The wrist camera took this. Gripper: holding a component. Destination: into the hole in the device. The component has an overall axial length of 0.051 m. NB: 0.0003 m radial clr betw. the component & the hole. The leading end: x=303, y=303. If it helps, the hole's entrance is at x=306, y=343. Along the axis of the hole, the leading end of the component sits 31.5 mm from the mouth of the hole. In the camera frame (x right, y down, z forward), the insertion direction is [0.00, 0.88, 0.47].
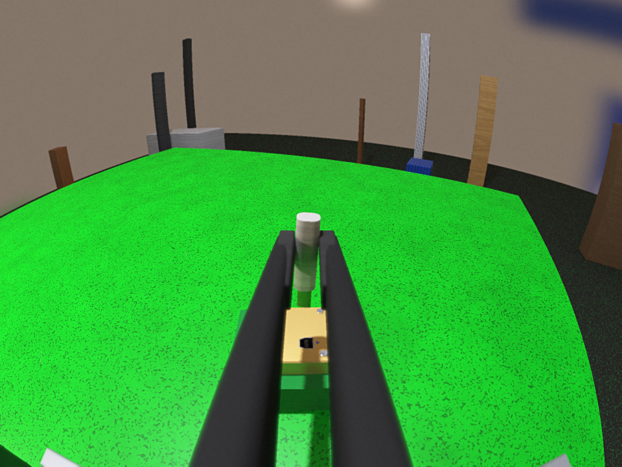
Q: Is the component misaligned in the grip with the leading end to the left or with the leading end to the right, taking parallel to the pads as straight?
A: left
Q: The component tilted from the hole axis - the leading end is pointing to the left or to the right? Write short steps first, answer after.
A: Leading end at x=303, y=303
50 mm back along its center line: x=308, y=219
If it were straight, that would be at x=302, y=221
The difference has a component of 6.2 px to the right
At about 2.17 px/mm, that's 6.2 / 2.17 = 2.9 mm
Its top leans asin(2.9 / 50) = 3° that way, so its leading end points to the left
Final answer: left
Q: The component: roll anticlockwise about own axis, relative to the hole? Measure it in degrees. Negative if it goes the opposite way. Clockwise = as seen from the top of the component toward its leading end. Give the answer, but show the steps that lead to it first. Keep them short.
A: Across its leading end, its midline runs from x=297, y=302 to x=310, y=303
Matched to the hole, that would run from x=297, y=303 to x=310, y=303
So it's rolled about 2° clockwise
Final answer: -2
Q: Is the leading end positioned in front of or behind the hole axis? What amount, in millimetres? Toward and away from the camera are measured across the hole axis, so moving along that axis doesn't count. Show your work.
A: Leading end at x=303, y=303, hole at x=306, y=343
Gap along the axis ≈ 31.5 mm
Pushed straight in, it lands at x=304, y=339
Its miss has a component of 3.3 px away from the viewer
Scale that way ≈ 1.21 px/mm
Offset = 3.3 / 1.21 = 2.7 mm
Final answer: 2.7 mm behind
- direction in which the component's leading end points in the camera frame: [-0.06, 0.90, 0.44]
